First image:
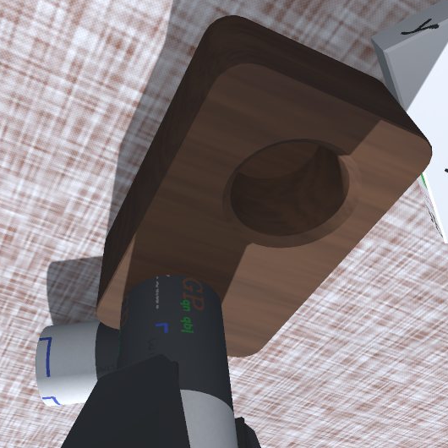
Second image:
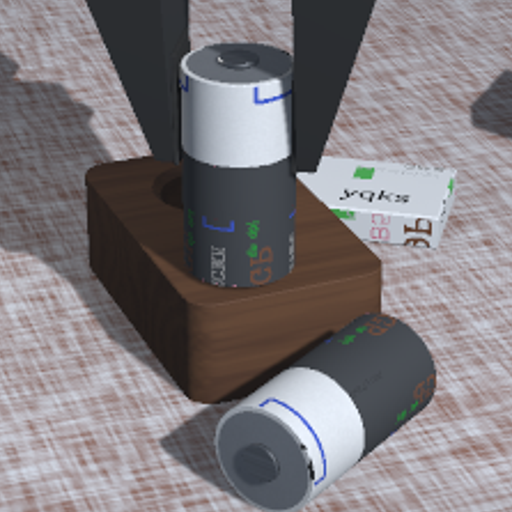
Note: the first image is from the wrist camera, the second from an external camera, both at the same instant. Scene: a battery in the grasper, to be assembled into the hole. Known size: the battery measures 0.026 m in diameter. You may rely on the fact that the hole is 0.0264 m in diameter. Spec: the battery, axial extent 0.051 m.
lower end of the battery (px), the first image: [171, 307]
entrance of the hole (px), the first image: [291, 198]
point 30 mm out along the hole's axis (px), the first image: [327, 307]
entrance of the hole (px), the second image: [212, 186]
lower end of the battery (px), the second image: [239, 262]
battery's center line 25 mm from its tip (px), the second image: [239, 165]
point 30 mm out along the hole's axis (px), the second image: [210, 75]
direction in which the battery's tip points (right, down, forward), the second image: [-0.01, 0.86, 0.52]
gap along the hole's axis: 1 mm
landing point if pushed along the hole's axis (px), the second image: [239, 266]
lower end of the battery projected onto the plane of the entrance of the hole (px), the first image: [171, 304]

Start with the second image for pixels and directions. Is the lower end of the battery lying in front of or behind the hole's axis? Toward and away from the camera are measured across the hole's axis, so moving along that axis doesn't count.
in front

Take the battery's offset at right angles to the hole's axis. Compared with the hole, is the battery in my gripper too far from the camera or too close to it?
It's too close to the camera.

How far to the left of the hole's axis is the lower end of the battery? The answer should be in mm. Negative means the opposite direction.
-7

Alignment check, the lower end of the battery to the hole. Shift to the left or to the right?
left
